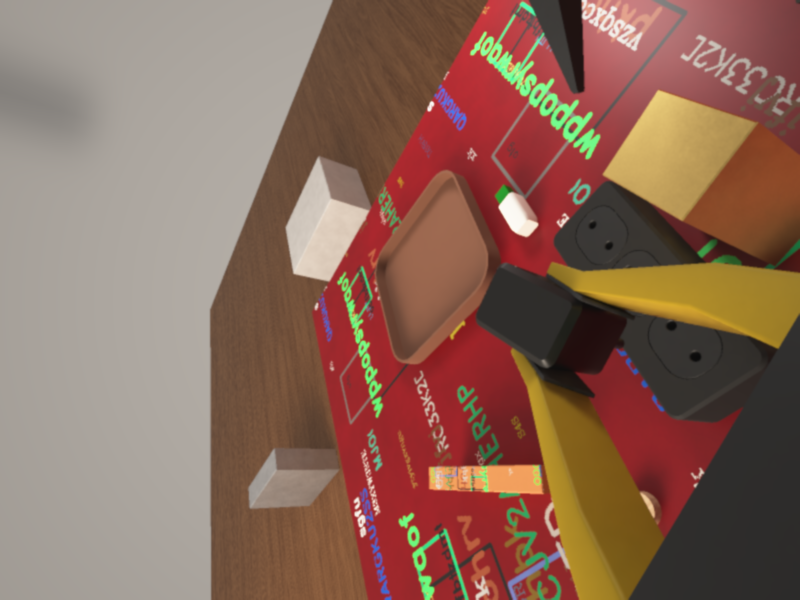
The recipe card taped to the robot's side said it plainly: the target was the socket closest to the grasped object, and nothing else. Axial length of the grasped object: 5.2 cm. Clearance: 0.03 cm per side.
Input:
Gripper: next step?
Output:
Tilt the grasped object's rear end 9° further from the camera, pivoting on its tip. Twist it 26° clockwise, as seen from its rear end. Move the grasped object 5.0 mm toward the top of the picture and 7.7 mm further from the camera. Then guide it straight in.
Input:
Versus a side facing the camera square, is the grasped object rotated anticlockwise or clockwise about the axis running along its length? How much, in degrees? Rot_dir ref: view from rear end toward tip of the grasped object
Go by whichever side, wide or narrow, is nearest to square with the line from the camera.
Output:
Clockwise, 12°
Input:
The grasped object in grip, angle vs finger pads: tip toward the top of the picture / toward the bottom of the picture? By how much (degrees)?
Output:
Down, 3°
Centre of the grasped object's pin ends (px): (598, 332)
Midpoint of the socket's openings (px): (682, 340)
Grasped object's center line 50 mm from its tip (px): (524, 312)
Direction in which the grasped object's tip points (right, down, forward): [0.74, 0.17, 0.65]
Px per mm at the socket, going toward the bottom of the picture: 2.1
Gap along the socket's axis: 74.2 mm
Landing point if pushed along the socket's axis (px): (696, 354)
